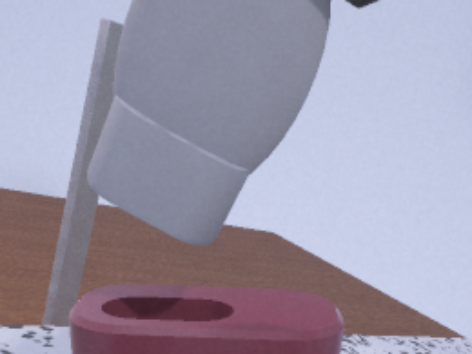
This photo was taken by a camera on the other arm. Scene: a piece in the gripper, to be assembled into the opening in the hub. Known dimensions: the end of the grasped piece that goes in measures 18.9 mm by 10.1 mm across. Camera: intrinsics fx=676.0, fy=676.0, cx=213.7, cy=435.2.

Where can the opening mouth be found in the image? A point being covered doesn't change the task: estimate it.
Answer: [167, 308]

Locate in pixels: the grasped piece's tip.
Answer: [150, 209]

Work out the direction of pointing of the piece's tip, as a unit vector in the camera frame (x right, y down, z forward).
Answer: [-0.44, 0.70, 0.56]

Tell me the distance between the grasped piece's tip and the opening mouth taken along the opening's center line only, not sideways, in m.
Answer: 0.0141 m

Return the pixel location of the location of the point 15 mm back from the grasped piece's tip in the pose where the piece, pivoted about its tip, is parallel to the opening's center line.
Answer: [149, 83]

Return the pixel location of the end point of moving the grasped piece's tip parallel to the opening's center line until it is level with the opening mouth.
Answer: [152, 311]

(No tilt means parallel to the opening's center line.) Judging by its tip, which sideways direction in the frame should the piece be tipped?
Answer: Right

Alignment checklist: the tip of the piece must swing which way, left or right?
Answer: right

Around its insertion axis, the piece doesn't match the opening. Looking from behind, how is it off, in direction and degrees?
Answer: Clockwise by 4°

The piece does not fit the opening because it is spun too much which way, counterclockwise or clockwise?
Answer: clockwise

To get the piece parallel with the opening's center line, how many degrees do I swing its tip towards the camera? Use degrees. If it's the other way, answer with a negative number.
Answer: 12

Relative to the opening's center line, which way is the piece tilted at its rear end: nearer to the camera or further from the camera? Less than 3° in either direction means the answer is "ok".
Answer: Nearer

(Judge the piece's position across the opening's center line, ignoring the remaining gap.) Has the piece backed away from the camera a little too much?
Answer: No

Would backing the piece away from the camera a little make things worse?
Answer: No

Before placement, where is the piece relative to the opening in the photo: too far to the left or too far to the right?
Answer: It's too far to the left.

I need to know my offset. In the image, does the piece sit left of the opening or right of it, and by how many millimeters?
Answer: Left of it, 2.2 mm

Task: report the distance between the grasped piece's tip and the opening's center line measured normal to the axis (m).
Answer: 0.0027 m
